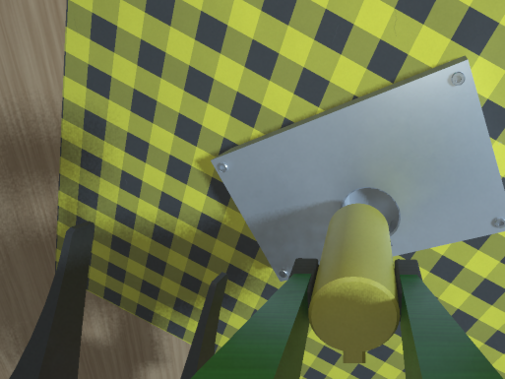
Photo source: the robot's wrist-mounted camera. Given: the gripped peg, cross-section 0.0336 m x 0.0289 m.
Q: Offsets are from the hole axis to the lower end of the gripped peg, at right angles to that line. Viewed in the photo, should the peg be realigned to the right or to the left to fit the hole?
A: Right
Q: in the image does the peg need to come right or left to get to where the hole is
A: right
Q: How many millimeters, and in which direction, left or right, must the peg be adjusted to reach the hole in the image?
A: 2.4 mm, right
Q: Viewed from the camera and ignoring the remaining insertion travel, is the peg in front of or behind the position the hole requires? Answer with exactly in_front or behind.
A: behind
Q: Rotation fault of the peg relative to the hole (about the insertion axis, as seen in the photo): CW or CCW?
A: CW
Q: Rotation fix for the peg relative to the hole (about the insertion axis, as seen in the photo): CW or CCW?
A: CCW
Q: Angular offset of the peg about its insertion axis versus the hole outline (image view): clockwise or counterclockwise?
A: clockwise
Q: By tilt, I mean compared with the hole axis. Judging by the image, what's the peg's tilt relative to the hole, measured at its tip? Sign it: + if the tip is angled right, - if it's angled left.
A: -8°
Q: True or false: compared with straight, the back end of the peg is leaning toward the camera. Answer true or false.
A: true
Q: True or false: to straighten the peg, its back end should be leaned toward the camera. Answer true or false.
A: false
